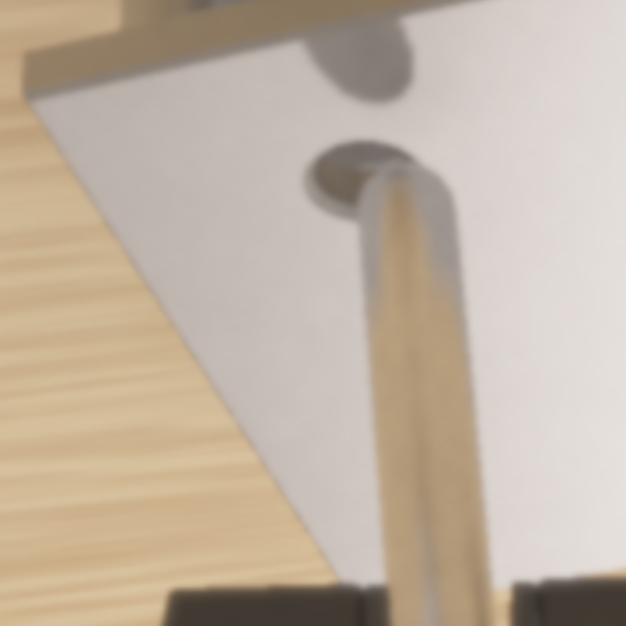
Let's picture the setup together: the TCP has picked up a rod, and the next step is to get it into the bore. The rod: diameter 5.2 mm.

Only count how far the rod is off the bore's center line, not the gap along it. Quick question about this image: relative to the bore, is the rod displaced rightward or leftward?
It's displaced rightward.
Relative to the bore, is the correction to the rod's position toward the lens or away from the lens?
Away from the lens
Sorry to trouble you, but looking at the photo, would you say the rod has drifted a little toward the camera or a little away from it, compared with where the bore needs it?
toward
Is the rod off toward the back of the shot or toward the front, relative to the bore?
Toward the front
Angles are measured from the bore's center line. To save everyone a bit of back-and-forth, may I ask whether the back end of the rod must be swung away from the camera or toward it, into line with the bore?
Toward
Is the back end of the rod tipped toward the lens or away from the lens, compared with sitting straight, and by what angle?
Away from the lens, 3°
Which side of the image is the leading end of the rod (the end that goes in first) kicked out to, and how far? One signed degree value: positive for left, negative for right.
3°
